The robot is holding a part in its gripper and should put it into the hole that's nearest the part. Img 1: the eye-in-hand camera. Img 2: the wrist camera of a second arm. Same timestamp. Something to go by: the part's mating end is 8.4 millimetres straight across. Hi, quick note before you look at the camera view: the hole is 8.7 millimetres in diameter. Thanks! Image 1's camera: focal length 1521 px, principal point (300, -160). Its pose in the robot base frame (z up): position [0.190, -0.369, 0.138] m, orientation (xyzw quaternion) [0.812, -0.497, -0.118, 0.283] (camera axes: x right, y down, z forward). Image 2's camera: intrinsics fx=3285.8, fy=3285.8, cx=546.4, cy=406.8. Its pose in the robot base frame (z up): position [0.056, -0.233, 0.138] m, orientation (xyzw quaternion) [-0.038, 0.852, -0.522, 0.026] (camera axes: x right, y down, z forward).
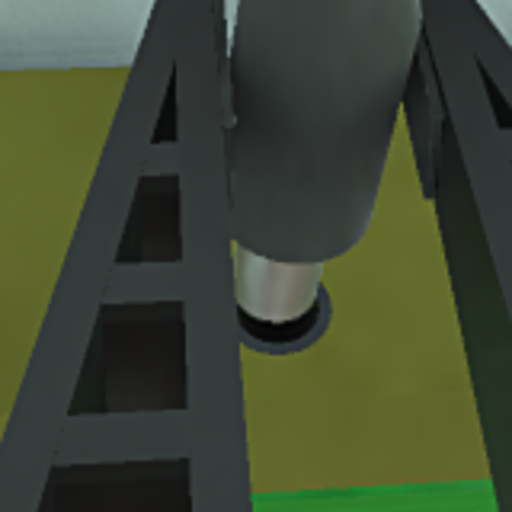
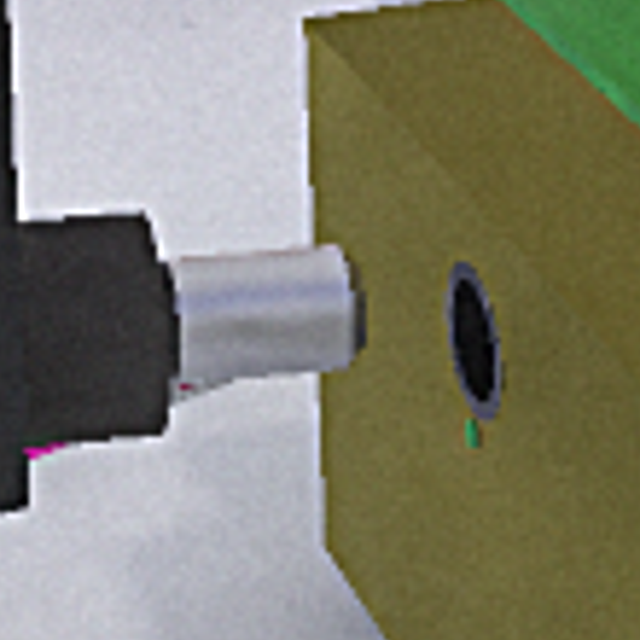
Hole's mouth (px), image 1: (277, 308)
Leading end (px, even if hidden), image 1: (271, 291)
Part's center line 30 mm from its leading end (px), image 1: (316, 72)
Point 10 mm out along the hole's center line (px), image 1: (280, 242)
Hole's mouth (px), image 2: (473, 341)
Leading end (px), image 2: (358, 305)
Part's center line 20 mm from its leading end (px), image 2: (60, 331)
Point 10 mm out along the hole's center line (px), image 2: (335, 365)
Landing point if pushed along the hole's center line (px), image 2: (478, 285)
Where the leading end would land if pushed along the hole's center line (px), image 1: (269, 347)
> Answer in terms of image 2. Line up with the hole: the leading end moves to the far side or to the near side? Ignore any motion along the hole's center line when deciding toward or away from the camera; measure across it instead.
Far side
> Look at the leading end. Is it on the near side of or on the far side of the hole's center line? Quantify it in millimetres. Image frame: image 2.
Near side, 3.1 mm
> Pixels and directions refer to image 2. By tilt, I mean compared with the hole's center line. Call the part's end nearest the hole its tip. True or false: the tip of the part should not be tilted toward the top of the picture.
False
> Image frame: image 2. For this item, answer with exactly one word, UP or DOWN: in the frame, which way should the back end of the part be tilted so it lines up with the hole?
DOWN
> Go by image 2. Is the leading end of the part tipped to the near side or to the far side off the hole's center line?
Near side
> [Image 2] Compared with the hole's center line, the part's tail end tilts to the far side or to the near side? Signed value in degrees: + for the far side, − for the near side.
4
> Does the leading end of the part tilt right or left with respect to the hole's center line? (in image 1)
Left
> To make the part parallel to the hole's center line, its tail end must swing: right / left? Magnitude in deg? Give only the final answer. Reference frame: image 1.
Left, 6°
